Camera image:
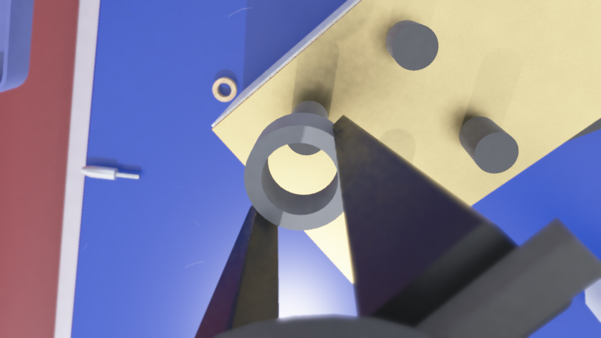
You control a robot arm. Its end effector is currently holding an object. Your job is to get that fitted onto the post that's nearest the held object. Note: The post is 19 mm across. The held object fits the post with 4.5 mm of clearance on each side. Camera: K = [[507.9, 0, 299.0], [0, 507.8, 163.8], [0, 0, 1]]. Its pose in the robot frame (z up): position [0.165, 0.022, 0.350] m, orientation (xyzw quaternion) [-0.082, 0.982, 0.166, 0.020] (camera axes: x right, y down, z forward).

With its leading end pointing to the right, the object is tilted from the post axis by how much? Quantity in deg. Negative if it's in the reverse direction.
0

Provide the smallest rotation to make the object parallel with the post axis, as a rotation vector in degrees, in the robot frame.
[0, 0, 0]

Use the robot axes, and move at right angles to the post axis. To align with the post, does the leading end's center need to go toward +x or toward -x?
+x

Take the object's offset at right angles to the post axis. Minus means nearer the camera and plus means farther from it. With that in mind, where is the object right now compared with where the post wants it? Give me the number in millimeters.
+4 mm

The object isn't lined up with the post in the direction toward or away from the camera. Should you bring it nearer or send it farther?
Nearer

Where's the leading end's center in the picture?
(302, 162)

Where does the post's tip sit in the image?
(306, 135)

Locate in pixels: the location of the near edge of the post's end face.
(310, 114)

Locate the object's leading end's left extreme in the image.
(253, 152)

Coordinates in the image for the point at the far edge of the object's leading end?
(293, 207)

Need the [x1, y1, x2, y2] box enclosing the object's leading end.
[252, 112, 353, 208]

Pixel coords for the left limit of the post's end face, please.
(285, 131)

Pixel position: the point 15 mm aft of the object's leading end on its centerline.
(300, 175)

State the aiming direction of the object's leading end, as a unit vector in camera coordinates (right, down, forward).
[0.07, -0.32, 0.94]

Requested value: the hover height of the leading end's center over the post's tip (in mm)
26

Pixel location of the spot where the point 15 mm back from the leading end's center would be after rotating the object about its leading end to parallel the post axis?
(300, 175)

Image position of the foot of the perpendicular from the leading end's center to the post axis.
(302, 152)

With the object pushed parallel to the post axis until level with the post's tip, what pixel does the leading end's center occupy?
(306, 143)
